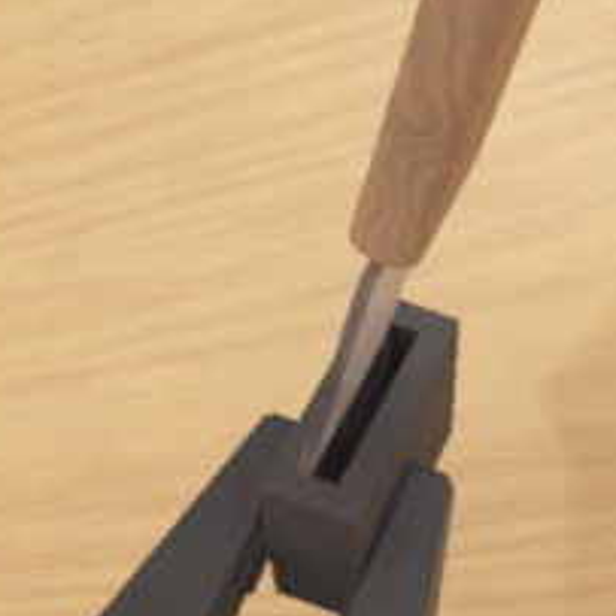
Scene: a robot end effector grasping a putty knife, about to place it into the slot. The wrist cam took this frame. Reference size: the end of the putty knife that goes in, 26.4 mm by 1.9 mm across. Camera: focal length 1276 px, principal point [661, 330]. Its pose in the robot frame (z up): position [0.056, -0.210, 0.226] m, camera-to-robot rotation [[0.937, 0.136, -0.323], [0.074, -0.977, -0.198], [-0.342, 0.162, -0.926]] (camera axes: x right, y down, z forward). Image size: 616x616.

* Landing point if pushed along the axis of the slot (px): [331, 434]

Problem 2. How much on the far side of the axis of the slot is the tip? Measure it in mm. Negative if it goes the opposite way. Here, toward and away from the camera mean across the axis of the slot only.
-5.7
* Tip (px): [331, 429]
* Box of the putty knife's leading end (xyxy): [305, 389, 355, 472]
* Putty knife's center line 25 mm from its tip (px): [365, 333]

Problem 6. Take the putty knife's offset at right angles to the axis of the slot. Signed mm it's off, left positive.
5.1 mm

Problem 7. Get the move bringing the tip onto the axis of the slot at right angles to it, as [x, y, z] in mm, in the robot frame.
[1.5, 4.2, -6.2]
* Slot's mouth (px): [364, 399]
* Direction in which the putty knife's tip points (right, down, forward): [-0.37, 0.57, 0.73]

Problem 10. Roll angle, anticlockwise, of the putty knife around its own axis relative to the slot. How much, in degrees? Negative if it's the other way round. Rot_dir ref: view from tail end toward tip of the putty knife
1
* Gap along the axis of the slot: 1.3 mm

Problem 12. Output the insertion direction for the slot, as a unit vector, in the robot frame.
[-0.33, -0.74, -0.59]

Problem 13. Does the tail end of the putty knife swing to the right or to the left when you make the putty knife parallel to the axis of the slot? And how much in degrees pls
12 degrees left

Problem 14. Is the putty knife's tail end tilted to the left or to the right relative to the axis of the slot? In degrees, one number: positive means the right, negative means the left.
12
